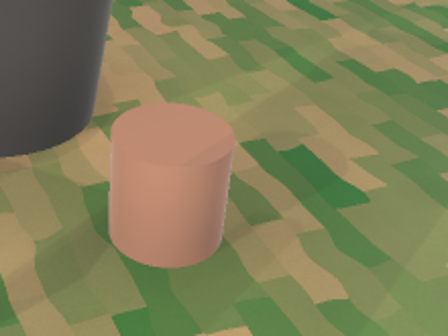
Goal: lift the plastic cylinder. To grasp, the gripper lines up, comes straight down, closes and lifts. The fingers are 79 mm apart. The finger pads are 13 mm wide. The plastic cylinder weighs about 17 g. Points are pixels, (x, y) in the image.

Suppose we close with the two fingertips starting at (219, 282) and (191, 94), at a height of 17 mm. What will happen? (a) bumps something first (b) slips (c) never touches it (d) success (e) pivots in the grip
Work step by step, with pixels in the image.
Way in: clear.
The fingers overlap it by 12 mm from their tips.
Width at the pads: 28 mm
Once gripped, the pads press on it about 10° from head-on.
Weight: about 17 g
Center of mass: (168, 183), 9 mm horizontally from the middle of where it's gripped
The pads can hold that.
Answer: d
